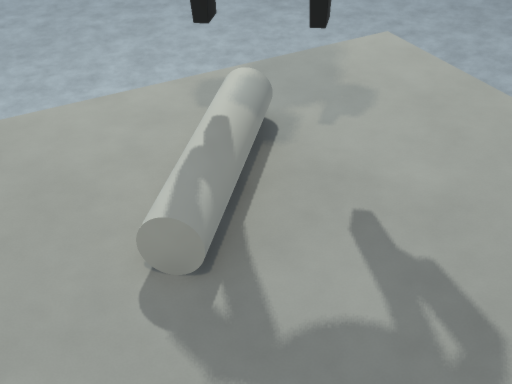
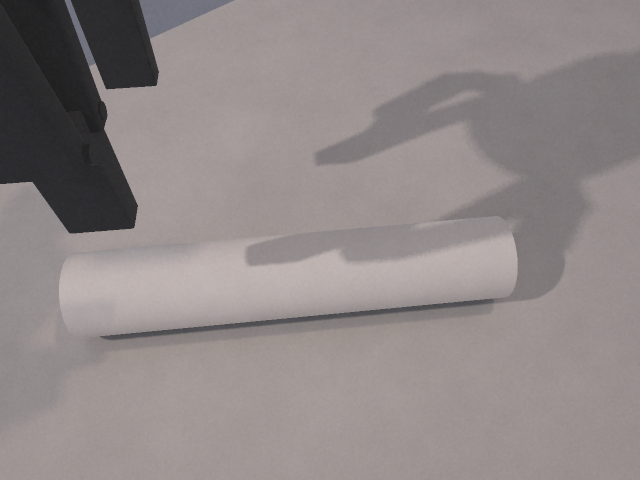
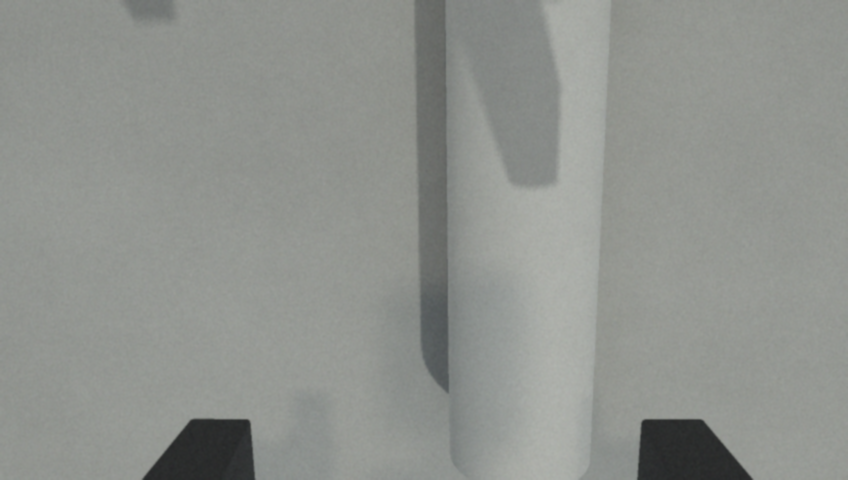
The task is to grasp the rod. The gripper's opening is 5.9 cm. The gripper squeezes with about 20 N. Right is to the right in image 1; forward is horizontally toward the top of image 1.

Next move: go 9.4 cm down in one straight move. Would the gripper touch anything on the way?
Yes
